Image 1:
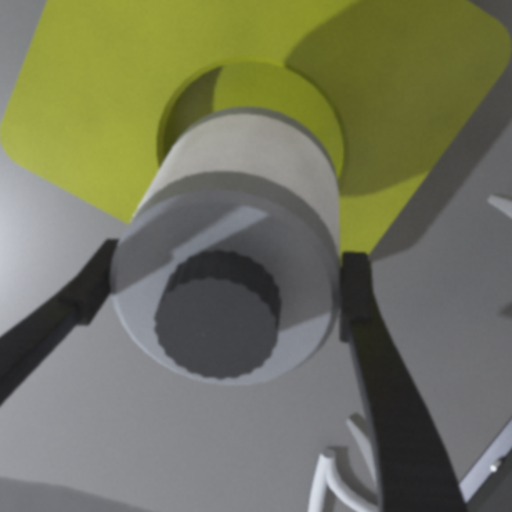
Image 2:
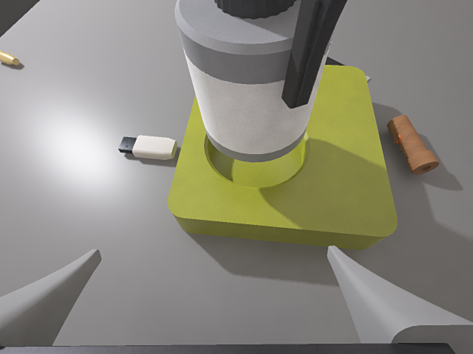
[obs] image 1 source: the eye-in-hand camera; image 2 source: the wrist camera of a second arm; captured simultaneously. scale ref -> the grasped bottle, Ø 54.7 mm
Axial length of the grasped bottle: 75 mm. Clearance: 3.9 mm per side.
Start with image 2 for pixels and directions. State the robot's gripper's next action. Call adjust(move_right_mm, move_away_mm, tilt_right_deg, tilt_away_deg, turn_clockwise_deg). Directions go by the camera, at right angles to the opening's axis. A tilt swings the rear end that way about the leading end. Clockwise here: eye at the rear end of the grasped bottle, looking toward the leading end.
adjust(1.7, 3.8, 2, 2, 0)
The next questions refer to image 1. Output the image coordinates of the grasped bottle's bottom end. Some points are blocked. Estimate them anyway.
(251, 189)
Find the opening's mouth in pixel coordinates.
(251, 156)
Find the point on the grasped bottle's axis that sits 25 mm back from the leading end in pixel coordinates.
(241, 226)
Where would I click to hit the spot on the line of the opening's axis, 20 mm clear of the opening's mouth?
(244, 176)
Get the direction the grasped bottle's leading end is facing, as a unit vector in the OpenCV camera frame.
[0.07, -0.51, 0.86]
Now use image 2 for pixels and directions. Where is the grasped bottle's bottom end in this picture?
(255, 121)
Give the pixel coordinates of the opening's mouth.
(256, 142)
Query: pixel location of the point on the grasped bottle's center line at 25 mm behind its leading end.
(255, 85)
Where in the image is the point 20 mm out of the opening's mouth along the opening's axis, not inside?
(258, 120)
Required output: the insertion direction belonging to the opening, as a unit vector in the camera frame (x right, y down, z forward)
[0.02, 0.50, 0.87]
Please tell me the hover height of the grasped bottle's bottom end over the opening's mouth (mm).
23.0
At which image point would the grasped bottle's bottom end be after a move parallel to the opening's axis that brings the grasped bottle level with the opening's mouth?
(253, 147)
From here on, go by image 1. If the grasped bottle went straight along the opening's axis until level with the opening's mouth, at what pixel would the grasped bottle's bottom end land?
(259, 165)
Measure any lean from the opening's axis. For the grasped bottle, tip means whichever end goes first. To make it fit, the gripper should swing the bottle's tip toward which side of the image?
Right
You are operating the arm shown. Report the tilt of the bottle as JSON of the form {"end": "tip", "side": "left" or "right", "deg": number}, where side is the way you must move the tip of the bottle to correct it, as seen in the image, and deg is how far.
{"end": "tip", "side": "right", "deg": 1.9}
